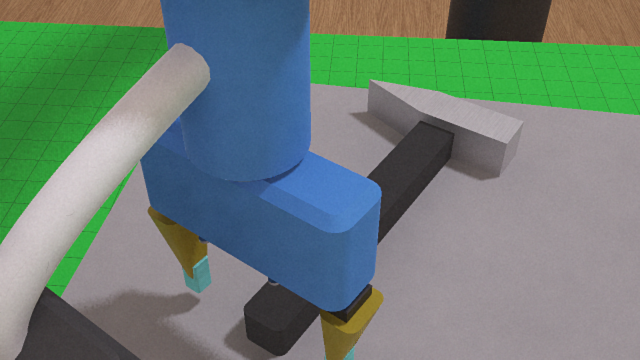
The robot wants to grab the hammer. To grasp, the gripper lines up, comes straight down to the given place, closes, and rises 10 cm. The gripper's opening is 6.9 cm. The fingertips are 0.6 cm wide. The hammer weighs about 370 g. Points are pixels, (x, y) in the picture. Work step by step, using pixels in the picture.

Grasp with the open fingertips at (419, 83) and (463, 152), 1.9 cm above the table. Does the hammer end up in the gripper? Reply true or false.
Way in: clear.
The fingers overlap it by 0.5 cm from their tips.
Width at the pads: 3.8 cm
Once gripped, the pads press on it about 10° from head-on.
Weight: about 370 g
Center of mass: (442, 135), 1.3 cm horizontally from the middle of where it's gripped
The pads can hold that.
Answer: true
